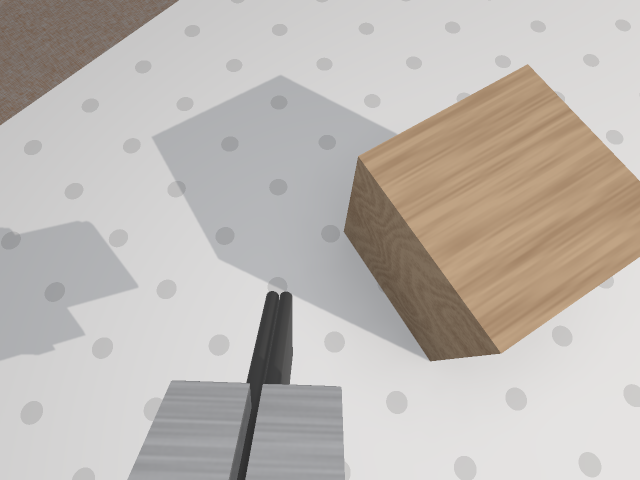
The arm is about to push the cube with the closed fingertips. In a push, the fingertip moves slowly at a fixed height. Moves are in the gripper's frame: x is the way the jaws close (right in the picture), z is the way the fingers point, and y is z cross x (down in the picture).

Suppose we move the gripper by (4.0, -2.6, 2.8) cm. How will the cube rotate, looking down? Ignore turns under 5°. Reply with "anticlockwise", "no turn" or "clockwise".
clockwise

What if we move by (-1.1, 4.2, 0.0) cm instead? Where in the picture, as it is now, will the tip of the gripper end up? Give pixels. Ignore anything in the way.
(247, 429)

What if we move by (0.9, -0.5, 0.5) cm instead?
(314, 300)

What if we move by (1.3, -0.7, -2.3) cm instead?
(330, 377)

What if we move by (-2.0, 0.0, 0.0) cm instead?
(205, 324)
